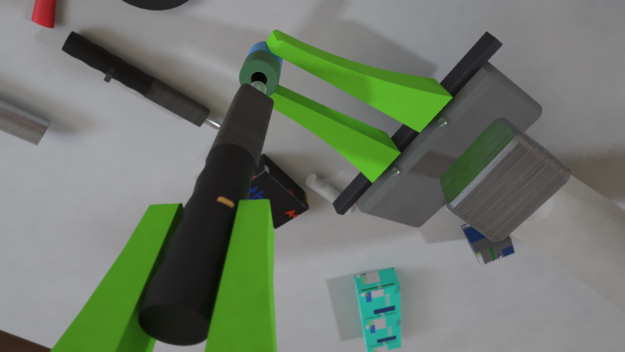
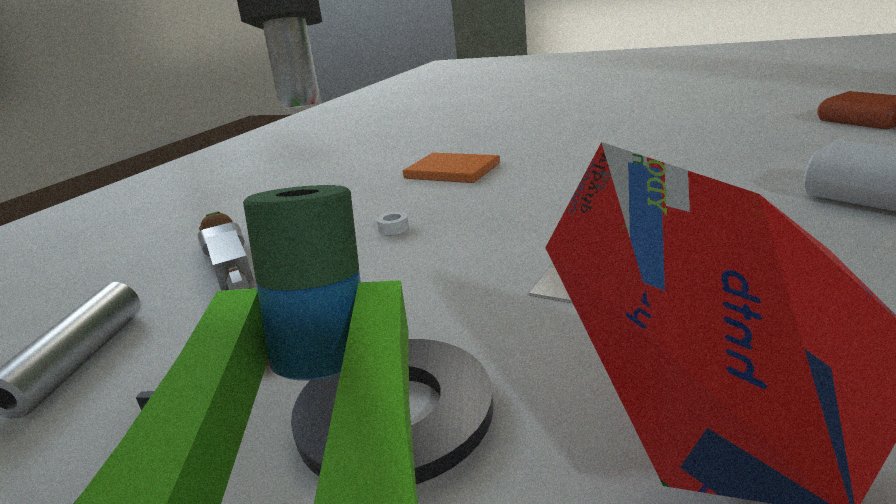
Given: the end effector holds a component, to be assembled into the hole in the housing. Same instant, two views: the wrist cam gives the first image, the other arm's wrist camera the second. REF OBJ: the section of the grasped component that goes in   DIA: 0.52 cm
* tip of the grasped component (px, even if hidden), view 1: (258, 87)
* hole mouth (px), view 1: (258, 79)
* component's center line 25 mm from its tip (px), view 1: (245, 125)
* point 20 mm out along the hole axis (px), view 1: (251, 102)
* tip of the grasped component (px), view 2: (300, 106)
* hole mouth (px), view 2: (297, 192)
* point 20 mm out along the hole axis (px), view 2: (275, 31)
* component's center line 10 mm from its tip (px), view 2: (284, 22)
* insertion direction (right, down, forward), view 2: [0.07, 0.96, 0.26]
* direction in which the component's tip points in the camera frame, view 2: [0.13, 0.96, 0.25]
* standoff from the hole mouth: 11.0 mm
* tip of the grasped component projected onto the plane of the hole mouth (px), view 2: (311, 192)
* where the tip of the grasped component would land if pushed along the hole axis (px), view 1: (262, 75)

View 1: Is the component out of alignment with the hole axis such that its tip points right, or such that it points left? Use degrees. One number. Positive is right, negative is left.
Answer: 1

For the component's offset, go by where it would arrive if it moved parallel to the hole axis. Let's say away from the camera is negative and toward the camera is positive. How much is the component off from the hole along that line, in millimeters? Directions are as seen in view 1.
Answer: +1.8 mm

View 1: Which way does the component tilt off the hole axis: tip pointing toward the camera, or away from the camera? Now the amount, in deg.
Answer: 4° toward

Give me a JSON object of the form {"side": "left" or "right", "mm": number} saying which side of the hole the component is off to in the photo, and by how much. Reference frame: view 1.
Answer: {"side": "right", "mm": 0.7}

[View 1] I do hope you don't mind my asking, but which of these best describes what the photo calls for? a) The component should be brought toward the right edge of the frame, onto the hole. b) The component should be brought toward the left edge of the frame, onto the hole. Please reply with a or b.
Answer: b
